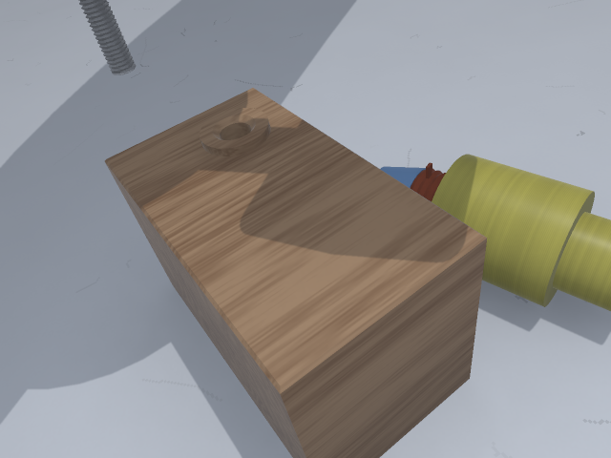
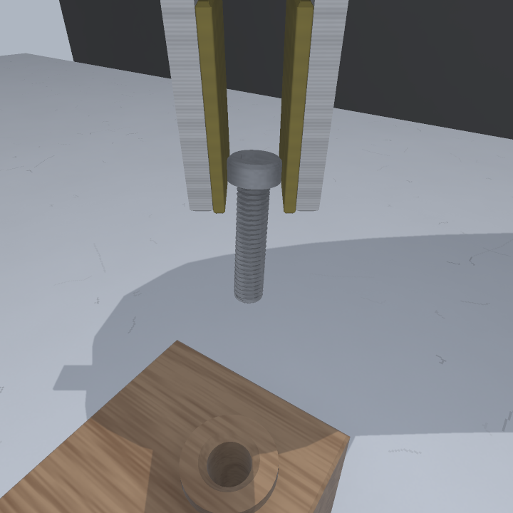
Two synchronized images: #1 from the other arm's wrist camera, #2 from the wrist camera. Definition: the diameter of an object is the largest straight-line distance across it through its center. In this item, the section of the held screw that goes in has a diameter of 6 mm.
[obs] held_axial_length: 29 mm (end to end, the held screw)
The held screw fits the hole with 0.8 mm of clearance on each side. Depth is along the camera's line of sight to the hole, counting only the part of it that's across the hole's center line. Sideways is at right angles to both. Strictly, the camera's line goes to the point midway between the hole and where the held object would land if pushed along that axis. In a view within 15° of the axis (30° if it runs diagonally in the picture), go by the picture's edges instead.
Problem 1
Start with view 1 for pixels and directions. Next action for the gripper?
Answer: Swing the held screw's rear end 4° toward the camera, pivoting on its leading end. Move the held screw 19 mm right and 20 mm toward the camera. Then guide it straight in.
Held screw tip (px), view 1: [124, 70]
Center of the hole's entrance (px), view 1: [233, 127]
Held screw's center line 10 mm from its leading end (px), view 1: [105, 28]
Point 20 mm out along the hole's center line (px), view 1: [208, 44]
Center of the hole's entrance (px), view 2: [229, 459]
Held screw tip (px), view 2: [248, 295]
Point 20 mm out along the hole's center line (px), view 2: [223, 381]
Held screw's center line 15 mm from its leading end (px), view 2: [251, 230]
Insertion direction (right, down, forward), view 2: [0.00, 0.82, 0.57]
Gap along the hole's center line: 12 mm
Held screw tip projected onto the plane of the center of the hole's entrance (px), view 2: [248, 335]
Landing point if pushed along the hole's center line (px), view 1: [143, 112]

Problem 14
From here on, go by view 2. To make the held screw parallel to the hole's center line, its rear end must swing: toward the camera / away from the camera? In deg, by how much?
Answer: 3° toward

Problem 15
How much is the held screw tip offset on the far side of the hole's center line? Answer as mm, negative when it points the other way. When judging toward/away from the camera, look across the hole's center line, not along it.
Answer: 27

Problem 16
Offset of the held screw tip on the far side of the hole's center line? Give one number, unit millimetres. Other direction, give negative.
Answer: 27
